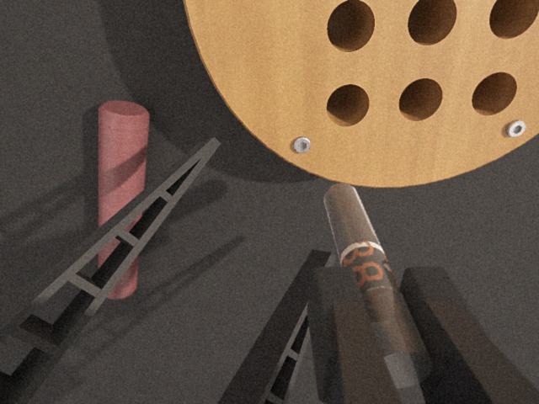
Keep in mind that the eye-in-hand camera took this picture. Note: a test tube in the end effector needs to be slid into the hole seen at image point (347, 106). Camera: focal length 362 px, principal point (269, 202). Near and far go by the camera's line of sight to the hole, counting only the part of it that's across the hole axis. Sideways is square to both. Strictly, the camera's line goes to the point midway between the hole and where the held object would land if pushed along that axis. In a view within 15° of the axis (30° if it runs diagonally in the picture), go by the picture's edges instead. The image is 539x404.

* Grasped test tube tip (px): (340, 196)
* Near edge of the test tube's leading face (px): (334, 184)
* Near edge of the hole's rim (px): (339, 86)
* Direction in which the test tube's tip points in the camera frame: [-0.01, -0.52, 0.85]
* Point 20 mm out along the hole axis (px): (363, 130)
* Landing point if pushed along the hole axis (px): (334, 180)

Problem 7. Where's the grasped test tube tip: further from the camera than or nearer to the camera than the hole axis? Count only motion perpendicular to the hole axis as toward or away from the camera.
Further

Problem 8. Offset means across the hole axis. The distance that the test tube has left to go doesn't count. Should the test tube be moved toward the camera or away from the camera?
toward the camera

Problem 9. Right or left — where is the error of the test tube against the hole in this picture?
Left

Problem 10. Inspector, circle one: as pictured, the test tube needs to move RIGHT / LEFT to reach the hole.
Right
